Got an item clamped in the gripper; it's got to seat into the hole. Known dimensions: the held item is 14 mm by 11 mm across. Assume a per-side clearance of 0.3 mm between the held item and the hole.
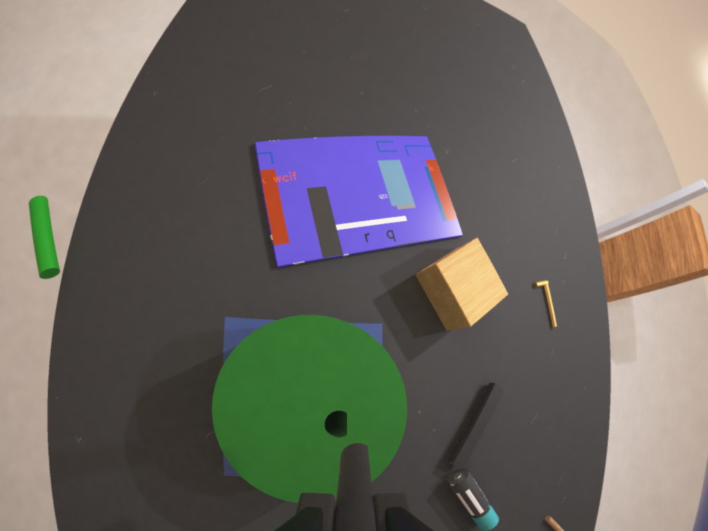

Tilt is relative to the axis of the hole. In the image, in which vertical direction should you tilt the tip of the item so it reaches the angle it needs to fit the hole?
Down
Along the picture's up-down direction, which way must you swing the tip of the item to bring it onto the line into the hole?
Downward
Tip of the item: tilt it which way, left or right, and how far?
13° to the left
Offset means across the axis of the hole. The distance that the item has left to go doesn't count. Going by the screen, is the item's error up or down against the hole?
The error is down on the screen.
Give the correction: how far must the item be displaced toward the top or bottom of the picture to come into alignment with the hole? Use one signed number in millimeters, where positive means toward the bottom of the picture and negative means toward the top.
-7.2 mm
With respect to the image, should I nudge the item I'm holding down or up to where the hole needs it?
up
